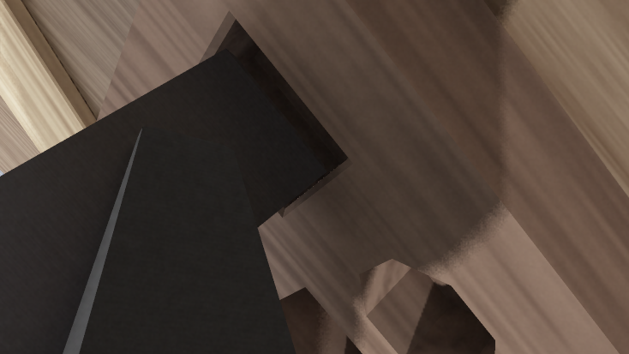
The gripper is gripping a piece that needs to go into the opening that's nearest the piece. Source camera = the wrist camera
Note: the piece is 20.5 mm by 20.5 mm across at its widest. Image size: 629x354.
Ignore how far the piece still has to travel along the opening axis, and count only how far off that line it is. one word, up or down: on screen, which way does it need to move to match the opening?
up
